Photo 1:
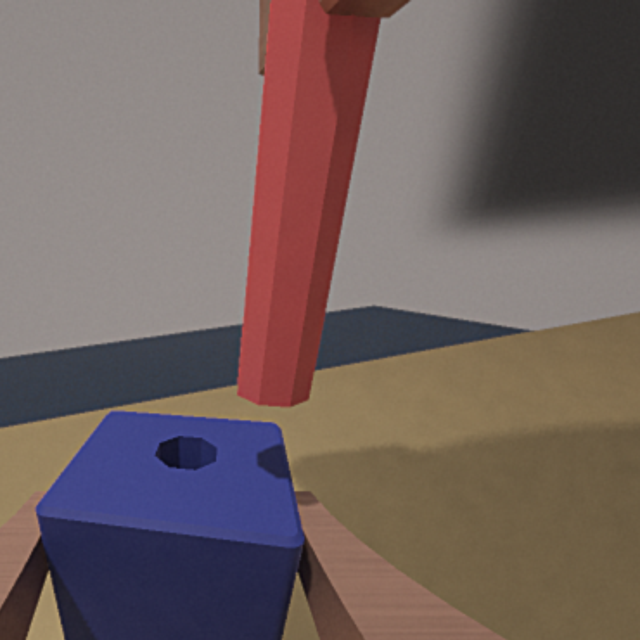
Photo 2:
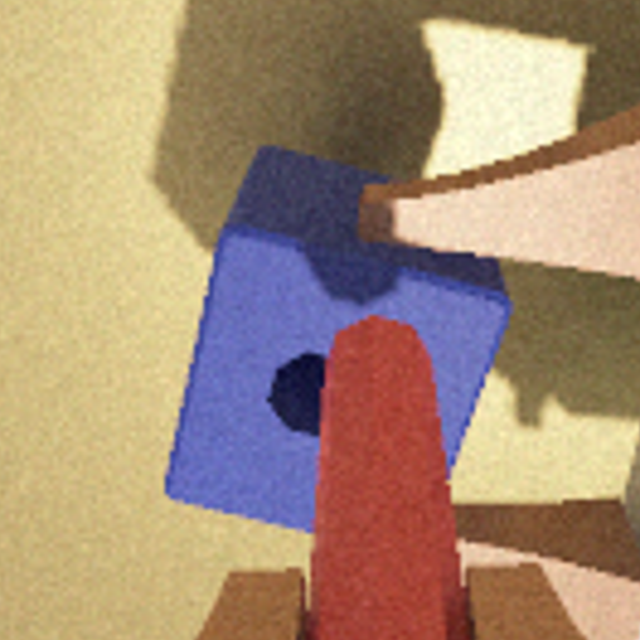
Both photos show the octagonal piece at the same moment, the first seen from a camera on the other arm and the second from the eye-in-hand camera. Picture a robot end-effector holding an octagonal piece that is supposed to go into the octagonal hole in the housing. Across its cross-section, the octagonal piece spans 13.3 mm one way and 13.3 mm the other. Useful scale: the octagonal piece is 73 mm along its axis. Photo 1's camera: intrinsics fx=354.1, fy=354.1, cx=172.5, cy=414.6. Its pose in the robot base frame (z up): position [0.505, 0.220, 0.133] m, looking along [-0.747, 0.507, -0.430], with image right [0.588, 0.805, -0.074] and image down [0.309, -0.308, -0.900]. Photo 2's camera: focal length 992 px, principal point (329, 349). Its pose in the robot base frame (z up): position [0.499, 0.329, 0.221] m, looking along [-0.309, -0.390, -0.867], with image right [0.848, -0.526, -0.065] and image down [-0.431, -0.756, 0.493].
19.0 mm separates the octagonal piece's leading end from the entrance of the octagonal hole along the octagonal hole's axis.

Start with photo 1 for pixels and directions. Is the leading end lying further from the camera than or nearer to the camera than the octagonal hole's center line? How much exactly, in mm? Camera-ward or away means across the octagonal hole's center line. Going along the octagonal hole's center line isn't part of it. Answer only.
nearer, 5.5 mm
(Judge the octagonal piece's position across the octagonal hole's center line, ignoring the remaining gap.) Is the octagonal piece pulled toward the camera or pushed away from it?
pulled
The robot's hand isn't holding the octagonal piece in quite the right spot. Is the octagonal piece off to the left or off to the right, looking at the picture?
It's off to the right.
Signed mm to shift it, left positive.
17.3 mm
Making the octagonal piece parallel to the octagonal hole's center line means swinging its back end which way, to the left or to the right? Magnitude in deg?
0°
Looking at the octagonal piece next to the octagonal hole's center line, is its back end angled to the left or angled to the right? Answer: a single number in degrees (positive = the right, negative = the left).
0
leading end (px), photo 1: (271, 391)
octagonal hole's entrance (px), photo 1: (186, 451)
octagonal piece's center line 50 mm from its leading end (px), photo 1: (318, 44)
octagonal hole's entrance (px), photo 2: (315, 395)
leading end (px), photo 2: (378, 363)
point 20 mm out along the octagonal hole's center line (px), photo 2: (307, 463)
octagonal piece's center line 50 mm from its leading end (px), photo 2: (386, 615)
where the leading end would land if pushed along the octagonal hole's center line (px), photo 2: (378, 307)
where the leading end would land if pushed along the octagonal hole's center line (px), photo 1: (260, 471)
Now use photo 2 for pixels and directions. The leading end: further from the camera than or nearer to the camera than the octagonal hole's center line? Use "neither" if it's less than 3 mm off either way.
nearer
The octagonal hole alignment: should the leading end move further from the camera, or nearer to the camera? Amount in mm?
further, 15.9 mm
